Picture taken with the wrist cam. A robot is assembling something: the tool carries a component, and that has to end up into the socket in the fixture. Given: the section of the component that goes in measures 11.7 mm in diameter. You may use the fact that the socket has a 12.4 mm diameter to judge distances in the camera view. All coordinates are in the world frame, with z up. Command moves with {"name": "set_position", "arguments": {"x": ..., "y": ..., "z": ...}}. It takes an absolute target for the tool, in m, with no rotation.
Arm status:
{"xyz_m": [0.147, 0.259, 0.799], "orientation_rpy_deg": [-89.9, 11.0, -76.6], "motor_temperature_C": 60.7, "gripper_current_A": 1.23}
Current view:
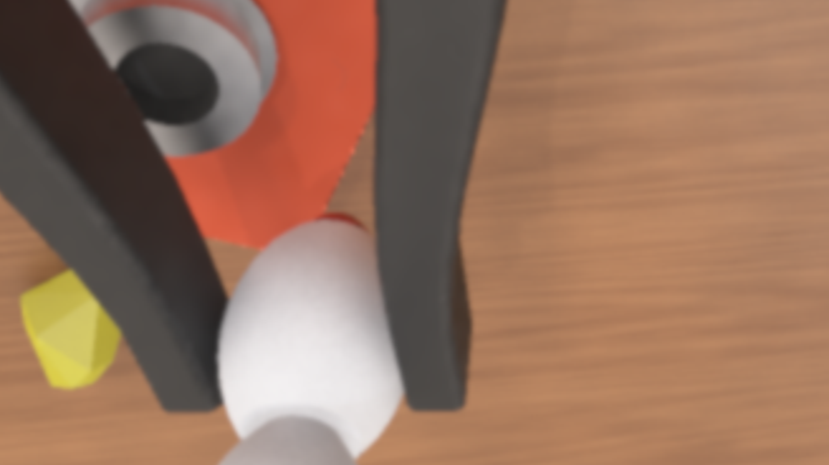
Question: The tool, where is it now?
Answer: [0.147, 0.259, 0.799]

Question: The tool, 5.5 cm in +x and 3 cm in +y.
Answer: {"name": "set_position", "arguments": {"x": 0.202, "y": 0.289, "z": 0.799}}
